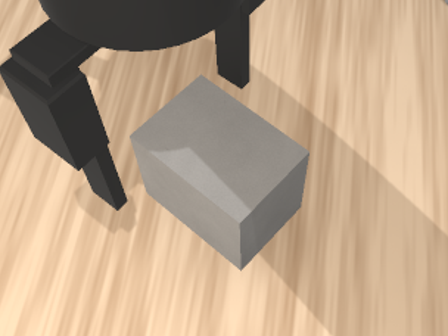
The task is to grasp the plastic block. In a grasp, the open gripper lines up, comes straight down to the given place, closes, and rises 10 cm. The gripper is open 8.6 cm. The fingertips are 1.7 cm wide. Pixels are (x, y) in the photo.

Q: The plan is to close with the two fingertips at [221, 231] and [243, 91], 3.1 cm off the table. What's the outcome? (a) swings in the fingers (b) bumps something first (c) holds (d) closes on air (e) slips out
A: b
